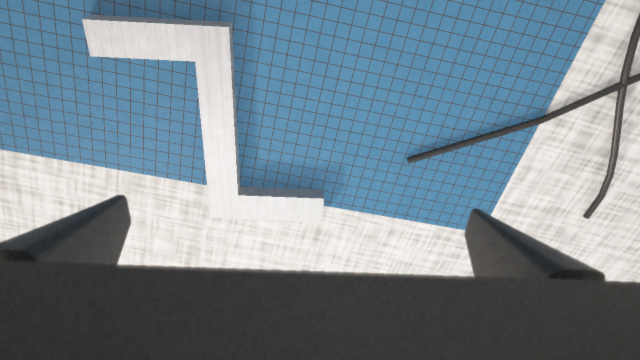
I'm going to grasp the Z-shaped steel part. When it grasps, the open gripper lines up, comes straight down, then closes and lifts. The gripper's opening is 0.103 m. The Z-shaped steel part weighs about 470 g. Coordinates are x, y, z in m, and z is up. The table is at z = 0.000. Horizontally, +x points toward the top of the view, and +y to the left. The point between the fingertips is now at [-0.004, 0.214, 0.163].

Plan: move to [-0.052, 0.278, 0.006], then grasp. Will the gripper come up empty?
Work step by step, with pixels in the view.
Open fingertips: [132, 126] and [290, 133]
Their height above the table: 0.006 m
Way in: clear.
The fingers overlap it by 0.006 m from their tips.
Width at the pads: 0.020 m
Once gripped, the pads press on it head-on.
Weight: about 470 g
Center of mass: [220, 130], 0.000 m horizontally from the middle of where it's gripped
The pads can hold that.
Answer: No
